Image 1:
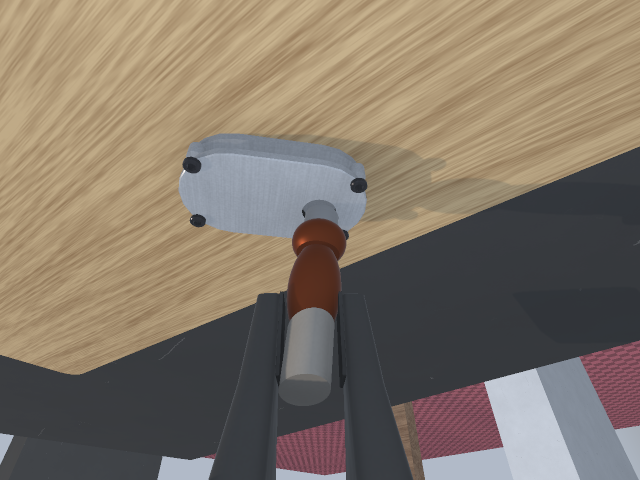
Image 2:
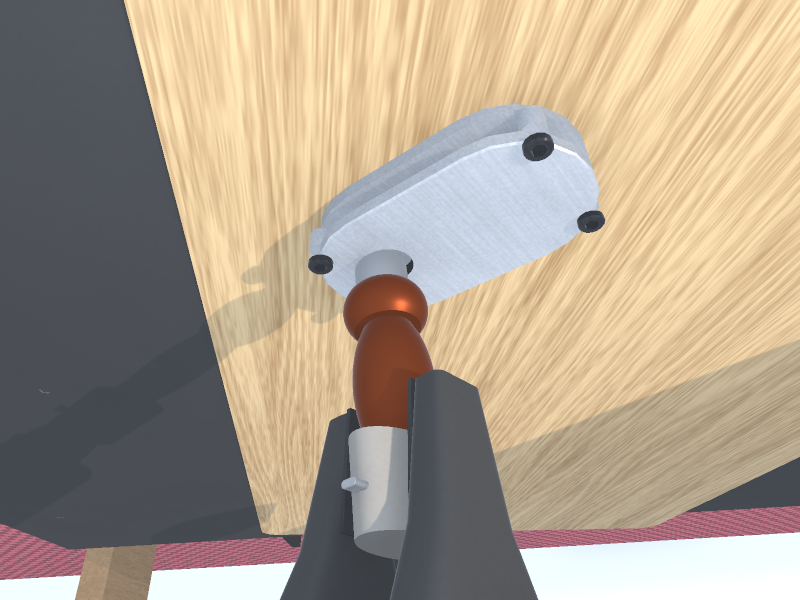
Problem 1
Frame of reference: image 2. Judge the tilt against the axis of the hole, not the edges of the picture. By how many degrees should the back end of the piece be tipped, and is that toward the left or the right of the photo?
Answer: 4°, toward the left.
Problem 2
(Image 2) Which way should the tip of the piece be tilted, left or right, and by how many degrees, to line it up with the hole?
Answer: Right, 4 degrees
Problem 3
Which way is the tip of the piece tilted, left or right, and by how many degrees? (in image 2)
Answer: Left, 4 degrees
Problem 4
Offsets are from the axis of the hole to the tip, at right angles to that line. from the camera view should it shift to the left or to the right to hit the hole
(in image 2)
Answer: to the right
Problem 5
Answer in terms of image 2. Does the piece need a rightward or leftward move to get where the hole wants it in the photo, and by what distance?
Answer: Rightward, 1.5 mm
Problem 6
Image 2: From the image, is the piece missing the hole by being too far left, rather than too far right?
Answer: Yes
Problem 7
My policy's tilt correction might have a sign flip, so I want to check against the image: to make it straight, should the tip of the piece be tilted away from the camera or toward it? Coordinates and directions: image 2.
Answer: The tip should be tilted toward the camera.
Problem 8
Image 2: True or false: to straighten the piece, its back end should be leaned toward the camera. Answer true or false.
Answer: false
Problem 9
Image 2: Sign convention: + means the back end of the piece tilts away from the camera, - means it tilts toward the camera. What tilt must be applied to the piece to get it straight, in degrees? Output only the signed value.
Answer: +4
